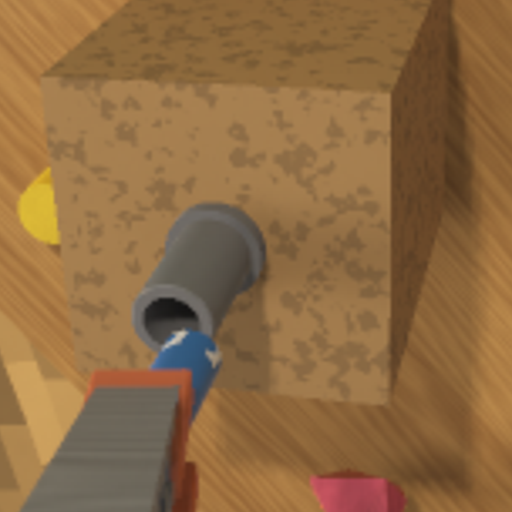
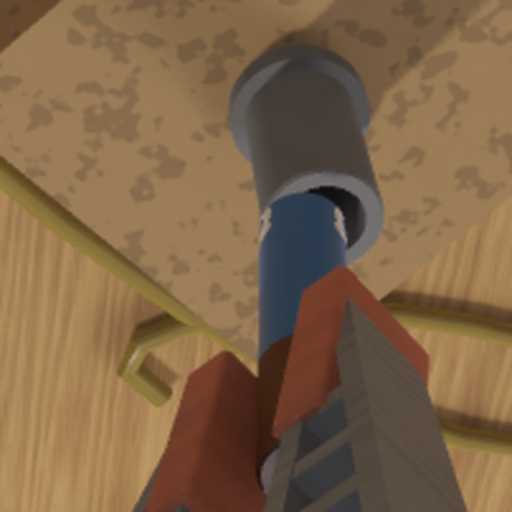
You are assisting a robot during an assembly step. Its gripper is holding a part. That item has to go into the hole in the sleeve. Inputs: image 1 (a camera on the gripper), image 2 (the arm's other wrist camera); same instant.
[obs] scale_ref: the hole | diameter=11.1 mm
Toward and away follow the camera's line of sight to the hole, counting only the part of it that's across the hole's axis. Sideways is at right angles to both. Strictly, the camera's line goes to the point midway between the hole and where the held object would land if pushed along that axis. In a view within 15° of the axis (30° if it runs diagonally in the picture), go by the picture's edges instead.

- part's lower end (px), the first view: x=192, y=356
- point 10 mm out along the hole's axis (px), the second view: x=334, y=266
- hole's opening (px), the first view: x=171, y=323

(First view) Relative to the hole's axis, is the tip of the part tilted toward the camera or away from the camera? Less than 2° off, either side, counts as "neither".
away

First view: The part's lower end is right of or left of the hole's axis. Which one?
right

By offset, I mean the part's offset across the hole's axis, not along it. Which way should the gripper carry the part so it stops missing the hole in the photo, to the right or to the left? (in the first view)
It should carry it to the left.
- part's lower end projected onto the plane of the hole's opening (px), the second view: x=294, y=188
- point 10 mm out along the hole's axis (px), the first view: x=154, y=352
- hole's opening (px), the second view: x=324, y=222
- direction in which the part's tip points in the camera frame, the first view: [0.19, -0.38, 0.91]
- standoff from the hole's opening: 8.7 mm
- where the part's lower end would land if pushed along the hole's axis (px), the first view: x=206, y=330
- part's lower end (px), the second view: x=302, y=226
